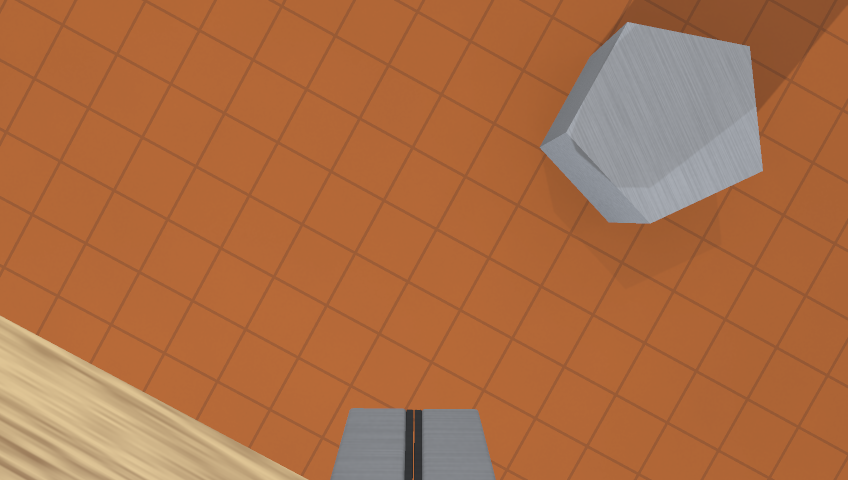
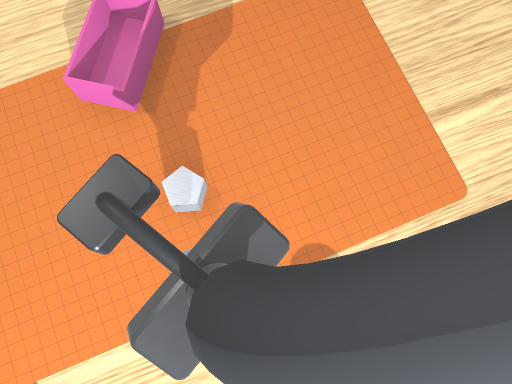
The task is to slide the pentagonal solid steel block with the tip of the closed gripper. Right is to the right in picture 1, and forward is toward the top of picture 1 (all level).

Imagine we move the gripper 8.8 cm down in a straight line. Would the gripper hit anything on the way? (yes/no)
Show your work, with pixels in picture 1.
Path of the gripper's tip: (413, 444) to (414, 348)
Height above the table: 7.2 cm to -1.6 cm
After 6.9 cm, a finger hits the table at (407, 385).
Answer: yes
